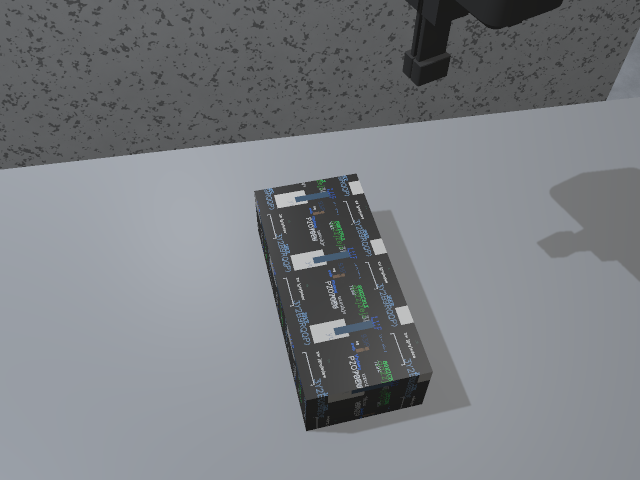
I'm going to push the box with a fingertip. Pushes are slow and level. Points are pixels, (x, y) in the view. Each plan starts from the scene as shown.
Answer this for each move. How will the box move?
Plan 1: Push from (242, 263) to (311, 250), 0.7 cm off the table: It slides, and turns clockwise by about 25° (seen from above).
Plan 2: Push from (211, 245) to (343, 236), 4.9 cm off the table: It slides, and turns clockwise by about 35° (seen from above).
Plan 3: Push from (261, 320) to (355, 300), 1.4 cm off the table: It slides, and turns counterclockwise by about 20° (seen from above).
